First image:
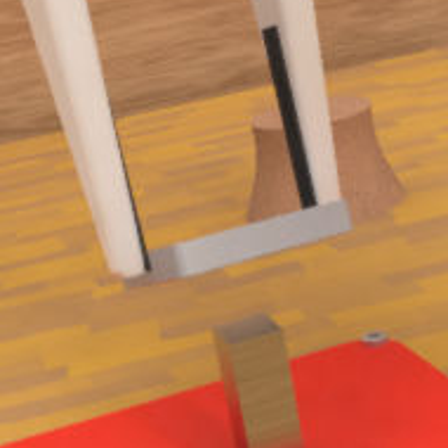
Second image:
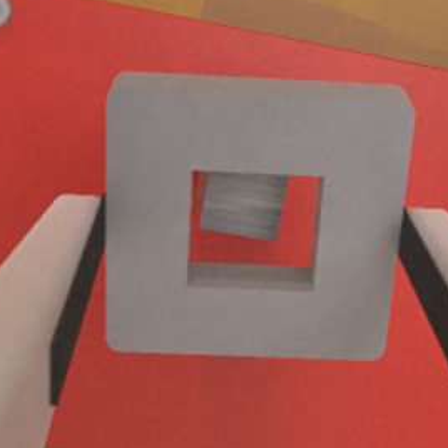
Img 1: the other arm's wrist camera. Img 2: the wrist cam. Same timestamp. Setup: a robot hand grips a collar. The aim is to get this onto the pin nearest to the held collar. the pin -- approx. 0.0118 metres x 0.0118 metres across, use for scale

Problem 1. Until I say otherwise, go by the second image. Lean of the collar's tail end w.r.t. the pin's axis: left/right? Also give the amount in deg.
left, 3.2°
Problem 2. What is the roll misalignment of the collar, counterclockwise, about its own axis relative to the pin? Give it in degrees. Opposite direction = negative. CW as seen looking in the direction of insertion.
8.5
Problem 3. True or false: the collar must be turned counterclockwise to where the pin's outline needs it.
False
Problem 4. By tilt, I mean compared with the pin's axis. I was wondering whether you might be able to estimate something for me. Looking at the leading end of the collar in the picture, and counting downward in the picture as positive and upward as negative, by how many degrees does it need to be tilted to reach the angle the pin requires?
+16.8°
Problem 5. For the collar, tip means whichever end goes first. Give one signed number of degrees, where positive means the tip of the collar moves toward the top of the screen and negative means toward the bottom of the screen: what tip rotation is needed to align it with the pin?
-16.8
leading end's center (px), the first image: (234, 261)
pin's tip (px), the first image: (246, 328)
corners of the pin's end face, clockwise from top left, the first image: (211, 327), (264, 312), (282, 329), (228, 344)
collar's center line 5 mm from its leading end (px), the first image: (228, 237)
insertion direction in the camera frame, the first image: [0.18, 0.92, 0.35]
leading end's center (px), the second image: (253, 210)
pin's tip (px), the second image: (245, 196)
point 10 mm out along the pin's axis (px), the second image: (250, 207)
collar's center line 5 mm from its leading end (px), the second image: (253, 227)
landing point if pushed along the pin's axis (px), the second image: (245, 193)
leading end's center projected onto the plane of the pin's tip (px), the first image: (247, 329)
